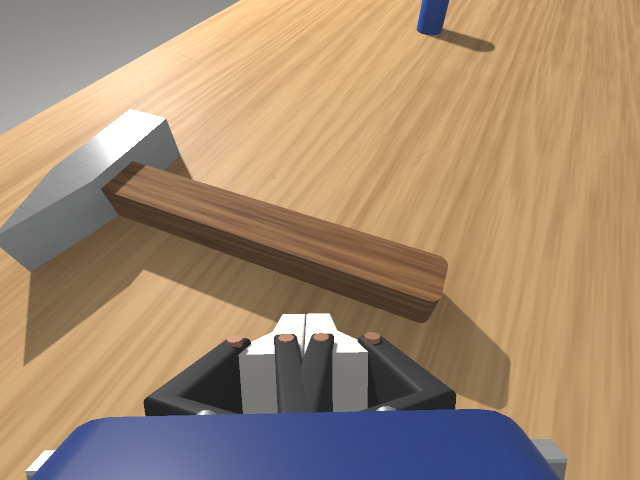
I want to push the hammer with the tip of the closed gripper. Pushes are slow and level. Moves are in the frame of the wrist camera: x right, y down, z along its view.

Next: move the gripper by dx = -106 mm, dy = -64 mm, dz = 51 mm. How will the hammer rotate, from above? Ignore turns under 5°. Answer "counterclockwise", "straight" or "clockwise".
straight

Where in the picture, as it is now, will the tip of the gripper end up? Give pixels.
(104, 185)

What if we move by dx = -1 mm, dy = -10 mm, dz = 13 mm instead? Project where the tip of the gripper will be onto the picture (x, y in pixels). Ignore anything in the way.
(305, 306)

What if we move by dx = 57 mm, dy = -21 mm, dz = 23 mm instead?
(440, 275)

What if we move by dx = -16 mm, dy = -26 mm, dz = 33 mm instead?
(273, 263)

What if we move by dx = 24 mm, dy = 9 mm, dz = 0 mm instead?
(372, 363)
